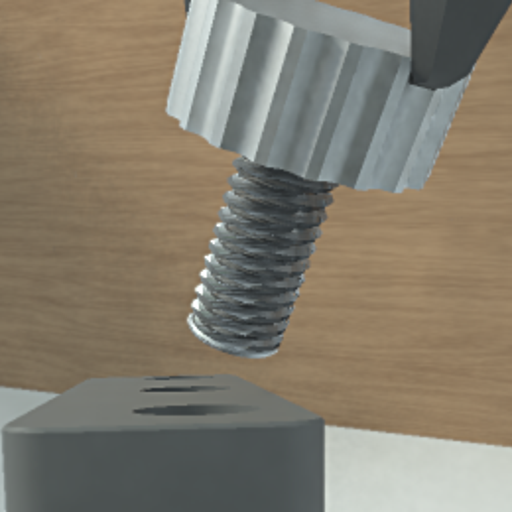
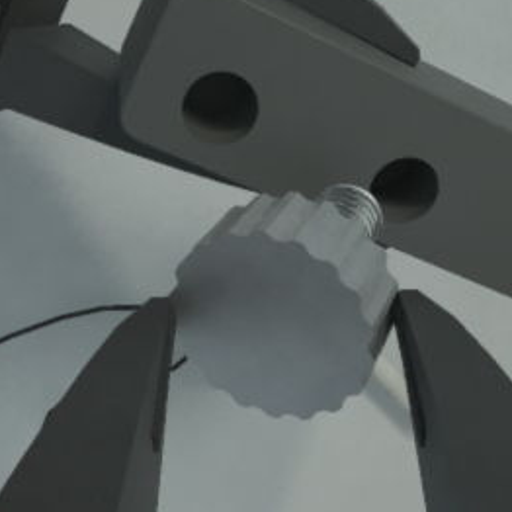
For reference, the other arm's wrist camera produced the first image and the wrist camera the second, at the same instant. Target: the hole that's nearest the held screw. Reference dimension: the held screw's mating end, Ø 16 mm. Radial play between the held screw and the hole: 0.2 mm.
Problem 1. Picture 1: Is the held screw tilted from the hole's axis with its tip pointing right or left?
Left

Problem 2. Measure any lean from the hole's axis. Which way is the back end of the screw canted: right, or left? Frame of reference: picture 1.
It's canted right.

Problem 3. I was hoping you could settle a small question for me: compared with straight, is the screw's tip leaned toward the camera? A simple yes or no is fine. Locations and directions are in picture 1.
No

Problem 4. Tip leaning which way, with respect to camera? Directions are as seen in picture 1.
Away from the camera.

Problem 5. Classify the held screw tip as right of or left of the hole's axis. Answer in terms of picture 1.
Right

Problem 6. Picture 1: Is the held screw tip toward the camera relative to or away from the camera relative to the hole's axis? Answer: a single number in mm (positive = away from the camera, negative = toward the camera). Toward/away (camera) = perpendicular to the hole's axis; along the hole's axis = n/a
-12.5
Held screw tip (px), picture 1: (233, 335)
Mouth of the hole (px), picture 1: (185, 389)
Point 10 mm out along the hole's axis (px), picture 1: (184, 332)
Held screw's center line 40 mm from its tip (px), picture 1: (316, 77)
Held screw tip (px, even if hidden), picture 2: (348, 215)
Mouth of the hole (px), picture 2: (404, 190)
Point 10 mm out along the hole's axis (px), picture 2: (417, 209)
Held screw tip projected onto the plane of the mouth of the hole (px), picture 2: (339, 198)
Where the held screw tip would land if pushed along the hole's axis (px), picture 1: (234, 392)

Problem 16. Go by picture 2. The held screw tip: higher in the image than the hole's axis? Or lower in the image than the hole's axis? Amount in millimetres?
Lower, 1.0 mm

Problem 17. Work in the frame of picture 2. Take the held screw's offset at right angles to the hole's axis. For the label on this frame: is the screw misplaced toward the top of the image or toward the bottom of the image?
Bottom
